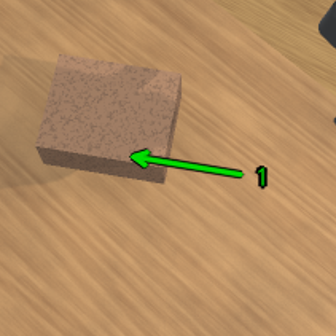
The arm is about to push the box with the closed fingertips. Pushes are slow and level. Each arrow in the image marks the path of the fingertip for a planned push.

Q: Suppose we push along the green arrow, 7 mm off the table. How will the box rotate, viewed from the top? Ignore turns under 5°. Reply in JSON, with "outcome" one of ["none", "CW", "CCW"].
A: {"outcome": "CW"}

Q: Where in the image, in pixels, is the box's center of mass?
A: [112, 119]

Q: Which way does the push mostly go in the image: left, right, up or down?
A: left

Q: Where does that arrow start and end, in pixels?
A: From [240, 174] to [133, 156]
